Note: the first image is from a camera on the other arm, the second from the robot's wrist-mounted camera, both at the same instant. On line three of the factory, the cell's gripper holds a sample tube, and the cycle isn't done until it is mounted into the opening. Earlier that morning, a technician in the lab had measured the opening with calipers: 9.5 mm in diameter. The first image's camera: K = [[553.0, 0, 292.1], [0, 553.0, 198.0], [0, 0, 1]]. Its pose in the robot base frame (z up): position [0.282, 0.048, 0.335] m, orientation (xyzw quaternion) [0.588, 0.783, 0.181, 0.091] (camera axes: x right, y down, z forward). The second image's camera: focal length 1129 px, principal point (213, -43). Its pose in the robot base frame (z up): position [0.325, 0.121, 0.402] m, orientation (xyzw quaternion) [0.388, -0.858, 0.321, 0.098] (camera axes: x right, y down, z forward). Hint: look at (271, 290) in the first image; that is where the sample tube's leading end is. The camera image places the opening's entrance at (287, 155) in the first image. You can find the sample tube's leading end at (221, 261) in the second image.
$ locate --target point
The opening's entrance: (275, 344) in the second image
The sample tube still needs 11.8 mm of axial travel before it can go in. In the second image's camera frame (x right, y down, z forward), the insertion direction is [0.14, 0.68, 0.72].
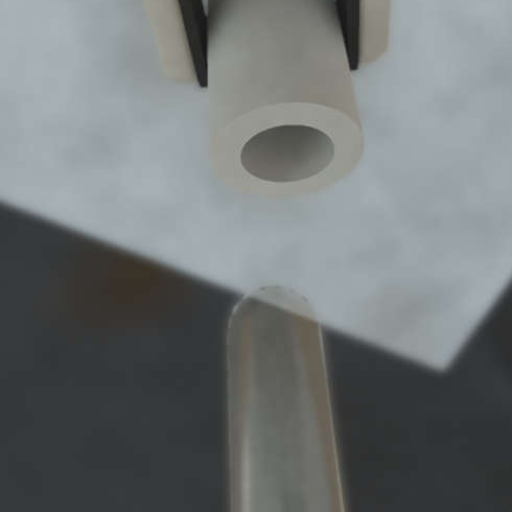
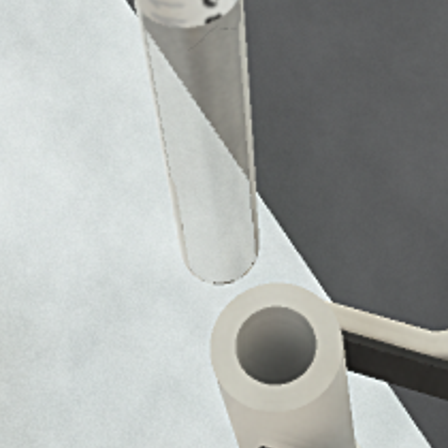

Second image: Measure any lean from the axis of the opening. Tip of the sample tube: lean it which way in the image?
Right
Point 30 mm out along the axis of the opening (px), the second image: (245, 211)
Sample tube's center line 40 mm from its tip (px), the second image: (194, 43)
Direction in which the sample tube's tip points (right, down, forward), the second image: [0.06, 0.67, 0.74]

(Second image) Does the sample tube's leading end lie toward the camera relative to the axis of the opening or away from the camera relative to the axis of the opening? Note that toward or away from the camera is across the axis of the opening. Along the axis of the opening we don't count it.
Away

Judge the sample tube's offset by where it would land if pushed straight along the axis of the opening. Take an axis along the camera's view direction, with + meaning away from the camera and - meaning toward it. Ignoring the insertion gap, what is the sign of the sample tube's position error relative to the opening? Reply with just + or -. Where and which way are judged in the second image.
+
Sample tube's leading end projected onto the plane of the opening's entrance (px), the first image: (262, 190)
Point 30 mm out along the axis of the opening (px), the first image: (326, 491)
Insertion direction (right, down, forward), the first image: [-0.10, -0.84, 0.53]
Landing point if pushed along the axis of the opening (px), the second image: (234, 309)
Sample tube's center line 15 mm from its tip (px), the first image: (283, 455)

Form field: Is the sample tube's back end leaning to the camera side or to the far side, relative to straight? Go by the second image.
The back end leans 2° to the camera side.

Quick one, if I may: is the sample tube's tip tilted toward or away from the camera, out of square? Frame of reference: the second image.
Away
